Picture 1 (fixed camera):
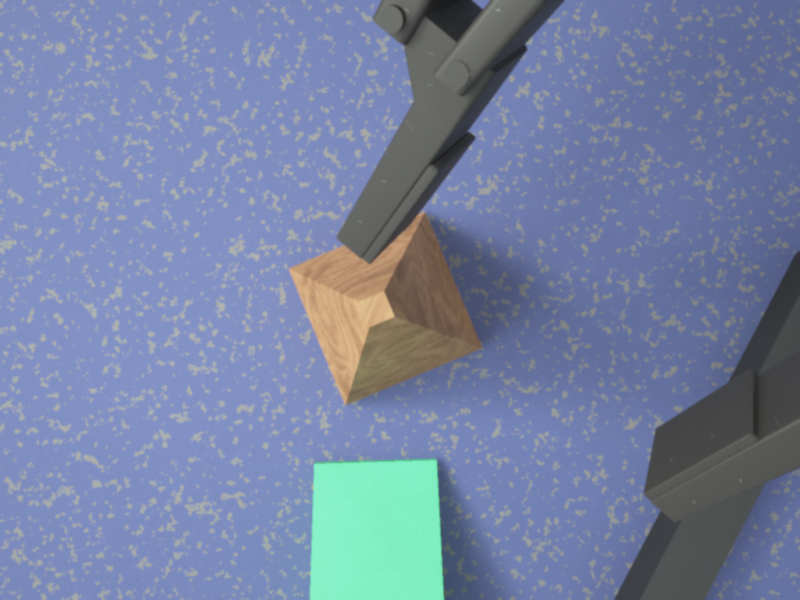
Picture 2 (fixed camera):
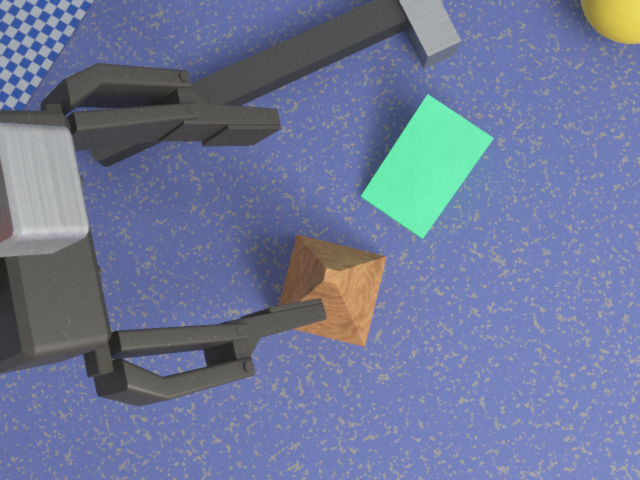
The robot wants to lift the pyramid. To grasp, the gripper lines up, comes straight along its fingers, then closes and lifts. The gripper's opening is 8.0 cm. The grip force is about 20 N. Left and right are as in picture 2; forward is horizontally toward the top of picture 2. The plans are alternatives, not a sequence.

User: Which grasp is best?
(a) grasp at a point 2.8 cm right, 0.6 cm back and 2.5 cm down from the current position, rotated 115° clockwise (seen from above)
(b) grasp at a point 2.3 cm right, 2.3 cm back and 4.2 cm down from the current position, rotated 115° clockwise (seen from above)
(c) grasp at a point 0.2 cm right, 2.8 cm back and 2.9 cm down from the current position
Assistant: (b)
